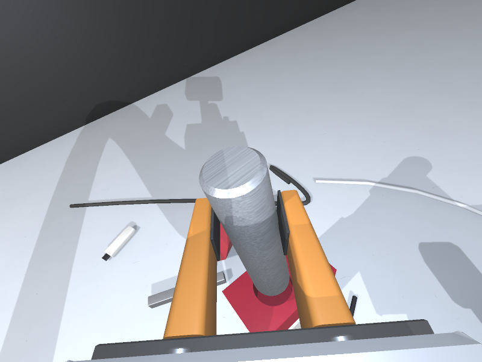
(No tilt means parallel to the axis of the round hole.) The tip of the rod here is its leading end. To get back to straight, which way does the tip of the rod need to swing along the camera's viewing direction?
Toward the camera

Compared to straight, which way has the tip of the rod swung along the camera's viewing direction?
Away from the camera

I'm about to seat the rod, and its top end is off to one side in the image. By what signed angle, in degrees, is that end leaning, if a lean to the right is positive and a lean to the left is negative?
-3°

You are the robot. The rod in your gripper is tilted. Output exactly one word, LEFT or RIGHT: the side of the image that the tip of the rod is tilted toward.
RIGHT
